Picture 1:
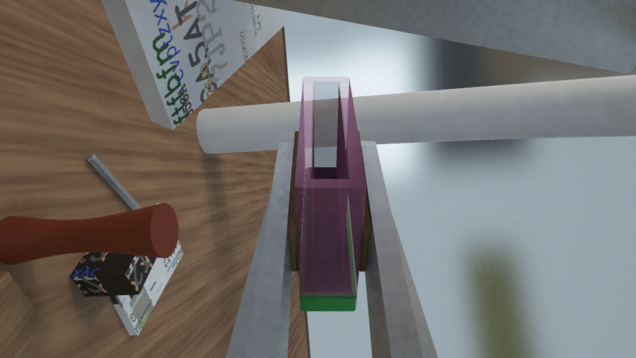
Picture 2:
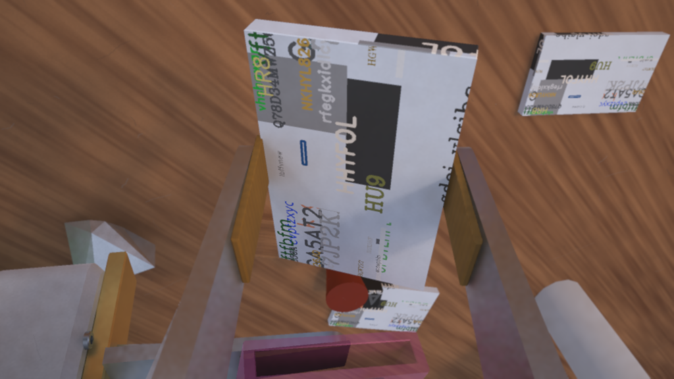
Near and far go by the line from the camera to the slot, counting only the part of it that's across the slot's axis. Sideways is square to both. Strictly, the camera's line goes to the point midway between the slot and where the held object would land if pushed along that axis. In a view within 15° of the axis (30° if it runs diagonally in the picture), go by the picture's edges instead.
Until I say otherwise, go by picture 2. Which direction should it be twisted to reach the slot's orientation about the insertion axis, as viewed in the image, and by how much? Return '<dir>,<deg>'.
counterclockwise,27
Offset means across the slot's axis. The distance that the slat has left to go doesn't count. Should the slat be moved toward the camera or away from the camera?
toward the camera
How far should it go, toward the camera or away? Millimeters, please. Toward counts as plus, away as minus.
+23 mm
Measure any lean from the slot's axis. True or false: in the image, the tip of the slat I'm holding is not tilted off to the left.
True
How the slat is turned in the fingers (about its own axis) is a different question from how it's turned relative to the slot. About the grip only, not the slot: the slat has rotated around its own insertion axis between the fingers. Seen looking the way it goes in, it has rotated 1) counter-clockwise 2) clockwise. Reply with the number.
2
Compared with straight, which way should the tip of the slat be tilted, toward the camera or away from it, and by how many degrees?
Toward the camera, 8°
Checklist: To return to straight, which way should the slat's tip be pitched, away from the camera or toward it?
The tip should be pitched 8° toward the camera.
